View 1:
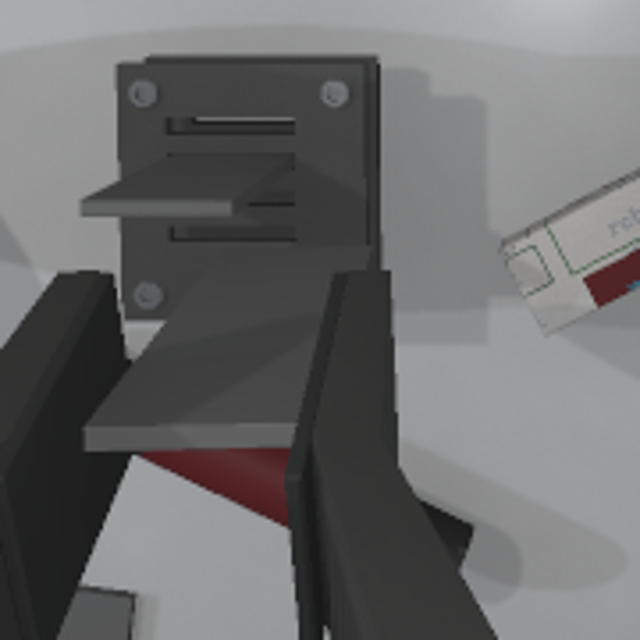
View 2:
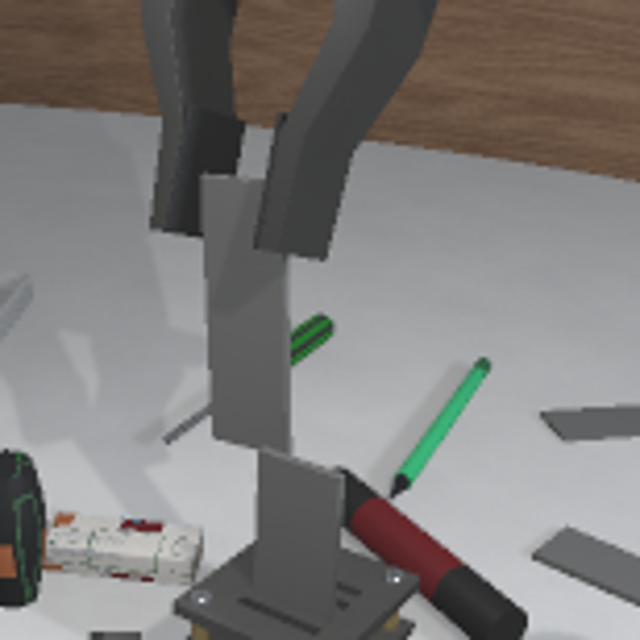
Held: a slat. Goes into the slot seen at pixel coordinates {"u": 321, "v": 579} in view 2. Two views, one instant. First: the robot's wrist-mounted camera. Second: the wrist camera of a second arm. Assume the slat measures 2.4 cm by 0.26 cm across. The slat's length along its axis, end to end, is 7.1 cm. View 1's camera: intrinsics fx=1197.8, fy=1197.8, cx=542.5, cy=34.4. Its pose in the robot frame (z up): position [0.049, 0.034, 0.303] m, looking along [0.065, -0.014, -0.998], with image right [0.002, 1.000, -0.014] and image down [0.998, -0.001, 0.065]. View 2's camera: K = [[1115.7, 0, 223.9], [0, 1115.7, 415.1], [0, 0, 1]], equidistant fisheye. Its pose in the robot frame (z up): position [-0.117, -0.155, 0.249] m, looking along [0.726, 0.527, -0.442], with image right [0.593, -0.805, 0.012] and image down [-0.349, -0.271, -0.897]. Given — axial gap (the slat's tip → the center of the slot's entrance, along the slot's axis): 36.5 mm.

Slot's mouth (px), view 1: (232, 233)
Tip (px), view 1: (298, 254)
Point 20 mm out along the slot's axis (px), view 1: (201, 259)
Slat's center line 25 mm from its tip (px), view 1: (273, 301)
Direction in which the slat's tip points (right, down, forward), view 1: [-0.06, -0.08, 0.99]
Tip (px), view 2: (251, 446)
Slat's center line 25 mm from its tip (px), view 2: (248, 357)
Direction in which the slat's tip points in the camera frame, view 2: [0.04, 0.92, 0.39]
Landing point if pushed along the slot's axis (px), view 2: (248, 562)
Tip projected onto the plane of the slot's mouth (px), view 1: (339, 207)
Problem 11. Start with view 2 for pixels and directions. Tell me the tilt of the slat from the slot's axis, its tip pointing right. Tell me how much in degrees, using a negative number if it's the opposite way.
3
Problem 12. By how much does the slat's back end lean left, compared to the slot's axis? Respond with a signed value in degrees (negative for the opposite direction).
3
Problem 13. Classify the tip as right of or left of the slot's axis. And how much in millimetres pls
Left, 20.5 mm
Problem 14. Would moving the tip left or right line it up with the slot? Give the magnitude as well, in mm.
Right, 20.5 mm
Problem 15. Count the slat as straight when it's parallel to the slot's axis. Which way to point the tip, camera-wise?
Away from the camera.
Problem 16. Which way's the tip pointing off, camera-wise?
Toward the camera.
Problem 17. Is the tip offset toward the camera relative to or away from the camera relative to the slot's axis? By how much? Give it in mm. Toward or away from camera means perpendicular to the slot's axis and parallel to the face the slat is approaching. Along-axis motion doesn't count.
Away, 6.8 mm
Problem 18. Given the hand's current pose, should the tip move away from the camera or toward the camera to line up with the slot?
Toward
